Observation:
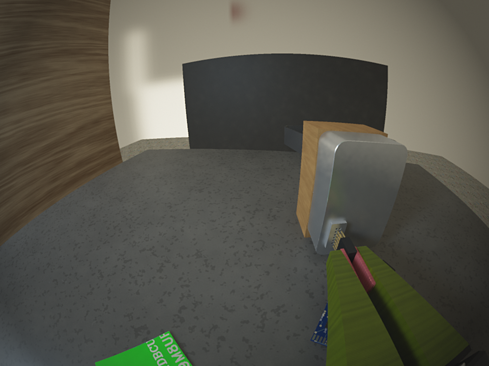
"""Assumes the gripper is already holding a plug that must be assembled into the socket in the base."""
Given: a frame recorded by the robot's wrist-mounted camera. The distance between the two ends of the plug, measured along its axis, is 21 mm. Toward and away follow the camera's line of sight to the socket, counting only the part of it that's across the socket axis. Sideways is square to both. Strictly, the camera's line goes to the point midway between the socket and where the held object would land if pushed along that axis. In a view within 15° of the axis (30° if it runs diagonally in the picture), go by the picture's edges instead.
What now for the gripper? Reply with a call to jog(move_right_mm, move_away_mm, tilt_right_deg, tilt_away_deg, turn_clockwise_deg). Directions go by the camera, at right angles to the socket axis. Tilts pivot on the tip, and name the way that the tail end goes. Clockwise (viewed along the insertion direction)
jog(0.1, -0.2, -1, 0, 0)
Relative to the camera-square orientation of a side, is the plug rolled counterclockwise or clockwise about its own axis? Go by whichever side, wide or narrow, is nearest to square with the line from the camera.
Clockwise
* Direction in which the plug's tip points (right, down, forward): [0.01, -0.44, 0.90]
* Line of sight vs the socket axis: 48 degrees
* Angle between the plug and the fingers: 0 degrees
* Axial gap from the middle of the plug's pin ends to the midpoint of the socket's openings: 2.4 mm
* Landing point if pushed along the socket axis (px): (336, 236)
